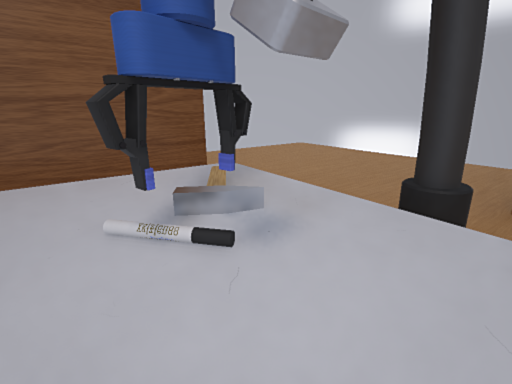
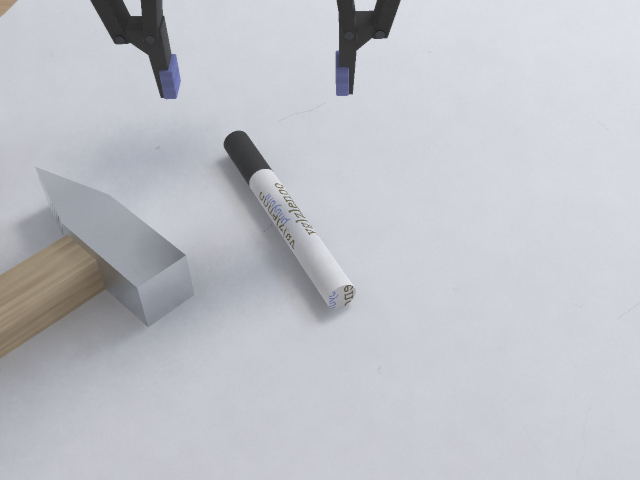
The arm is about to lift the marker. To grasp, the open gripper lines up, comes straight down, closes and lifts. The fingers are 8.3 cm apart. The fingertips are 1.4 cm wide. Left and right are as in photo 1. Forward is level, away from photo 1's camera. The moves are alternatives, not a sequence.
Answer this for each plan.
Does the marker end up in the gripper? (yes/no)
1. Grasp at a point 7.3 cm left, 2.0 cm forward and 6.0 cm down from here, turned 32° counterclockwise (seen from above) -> yes
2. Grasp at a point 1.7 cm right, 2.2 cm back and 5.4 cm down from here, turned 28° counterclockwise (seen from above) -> no
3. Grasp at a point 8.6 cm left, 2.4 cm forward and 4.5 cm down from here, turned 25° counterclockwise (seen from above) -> no
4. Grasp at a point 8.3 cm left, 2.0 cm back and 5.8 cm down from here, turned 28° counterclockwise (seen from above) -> no
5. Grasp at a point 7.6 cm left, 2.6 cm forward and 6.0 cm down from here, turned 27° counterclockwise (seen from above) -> yes
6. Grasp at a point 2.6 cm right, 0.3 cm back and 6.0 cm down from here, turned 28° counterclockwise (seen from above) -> yes
